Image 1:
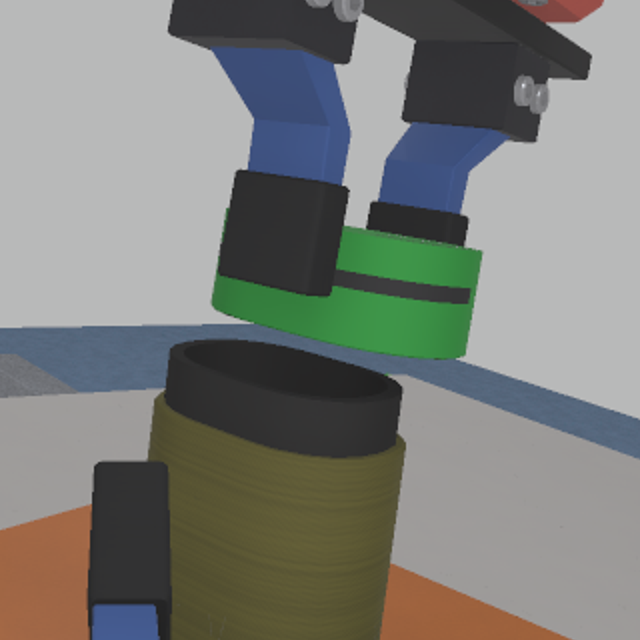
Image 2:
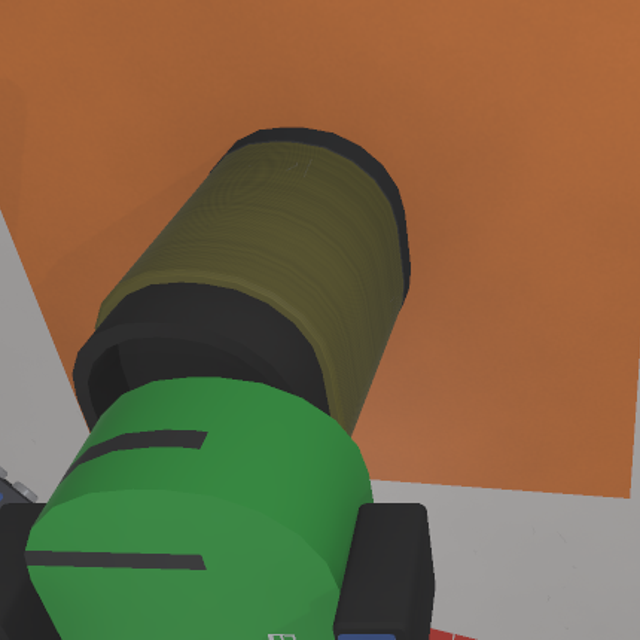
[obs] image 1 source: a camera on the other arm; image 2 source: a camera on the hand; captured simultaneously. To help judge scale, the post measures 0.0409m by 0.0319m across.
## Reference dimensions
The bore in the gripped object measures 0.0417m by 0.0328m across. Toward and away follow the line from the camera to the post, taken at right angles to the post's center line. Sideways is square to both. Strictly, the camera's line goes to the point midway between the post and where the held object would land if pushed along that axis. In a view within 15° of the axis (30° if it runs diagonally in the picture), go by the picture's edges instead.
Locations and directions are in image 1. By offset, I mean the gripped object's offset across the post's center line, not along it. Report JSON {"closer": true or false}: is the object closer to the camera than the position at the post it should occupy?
{"closer": false}
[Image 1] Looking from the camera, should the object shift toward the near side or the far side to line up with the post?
Near side
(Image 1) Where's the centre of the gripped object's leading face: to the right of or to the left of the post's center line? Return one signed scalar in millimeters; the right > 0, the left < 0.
7.8
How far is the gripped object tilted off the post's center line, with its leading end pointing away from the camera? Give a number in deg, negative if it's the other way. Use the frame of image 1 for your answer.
-3
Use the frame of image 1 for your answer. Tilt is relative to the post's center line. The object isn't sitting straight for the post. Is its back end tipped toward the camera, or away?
Away
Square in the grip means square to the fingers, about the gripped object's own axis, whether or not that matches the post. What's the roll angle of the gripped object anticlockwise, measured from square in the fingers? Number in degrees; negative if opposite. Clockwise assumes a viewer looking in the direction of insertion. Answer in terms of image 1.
0
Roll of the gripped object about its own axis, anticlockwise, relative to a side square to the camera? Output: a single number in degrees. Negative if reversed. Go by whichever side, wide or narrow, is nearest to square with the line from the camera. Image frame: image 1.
-30
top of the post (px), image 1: [283, 367]
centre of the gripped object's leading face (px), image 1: [333, 328]
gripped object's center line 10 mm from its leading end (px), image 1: [342, 273]
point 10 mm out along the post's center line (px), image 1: [290, 311]
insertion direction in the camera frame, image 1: [-0.11, 0.99, 0.08]
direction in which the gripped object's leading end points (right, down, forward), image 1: [-0.16, 0.99, 0.03]
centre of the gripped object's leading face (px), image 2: [243, 500]
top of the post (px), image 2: [198, 438]
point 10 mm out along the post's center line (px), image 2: [166, 492]
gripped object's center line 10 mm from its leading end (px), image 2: [218, 562]
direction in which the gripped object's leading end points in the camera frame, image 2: [0.03, -0.57, 0.82]
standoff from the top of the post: 7.1 mm
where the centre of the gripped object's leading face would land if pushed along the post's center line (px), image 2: [261, 461]
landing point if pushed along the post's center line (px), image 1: [328, 367]
